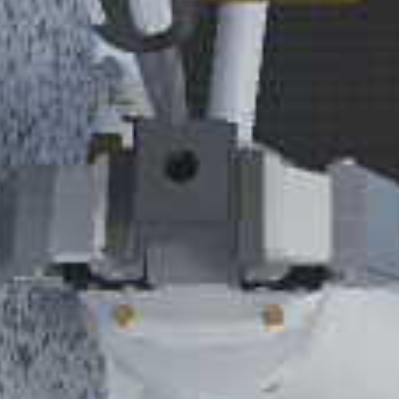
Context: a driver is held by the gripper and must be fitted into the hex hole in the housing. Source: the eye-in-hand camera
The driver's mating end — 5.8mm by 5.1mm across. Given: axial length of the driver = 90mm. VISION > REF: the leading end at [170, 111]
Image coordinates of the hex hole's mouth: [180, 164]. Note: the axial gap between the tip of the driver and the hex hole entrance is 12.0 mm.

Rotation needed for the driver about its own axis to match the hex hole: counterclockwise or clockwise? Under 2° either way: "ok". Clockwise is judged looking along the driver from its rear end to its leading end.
clockwise
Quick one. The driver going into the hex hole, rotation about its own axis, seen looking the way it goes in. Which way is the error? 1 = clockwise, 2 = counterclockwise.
2
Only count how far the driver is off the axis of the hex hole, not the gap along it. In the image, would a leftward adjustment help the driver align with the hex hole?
No
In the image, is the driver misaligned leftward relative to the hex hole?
Yes
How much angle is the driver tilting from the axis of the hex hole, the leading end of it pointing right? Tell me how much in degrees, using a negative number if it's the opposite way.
0.3
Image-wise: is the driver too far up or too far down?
Too far up
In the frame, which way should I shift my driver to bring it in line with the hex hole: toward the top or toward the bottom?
bottom
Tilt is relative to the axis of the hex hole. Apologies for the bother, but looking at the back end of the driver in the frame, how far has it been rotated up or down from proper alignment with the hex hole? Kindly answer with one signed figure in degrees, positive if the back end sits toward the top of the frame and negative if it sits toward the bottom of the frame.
+2.0°
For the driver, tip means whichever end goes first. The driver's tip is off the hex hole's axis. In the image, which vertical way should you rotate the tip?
Up
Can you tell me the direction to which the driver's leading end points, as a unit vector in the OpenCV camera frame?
[0.00, 0.31, 0.95]
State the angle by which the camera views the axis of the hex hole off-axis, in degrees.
13.5
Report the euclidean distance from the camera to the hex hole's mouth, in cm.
16.1 cm
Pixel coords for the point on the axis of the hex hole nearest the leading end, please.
[176, 146]
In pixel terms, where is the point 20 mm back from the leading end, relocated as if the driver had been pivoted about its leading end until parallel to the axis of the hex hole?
[160, 70]
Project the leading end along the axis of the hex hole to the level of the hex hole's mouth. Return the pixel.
[175, 131]
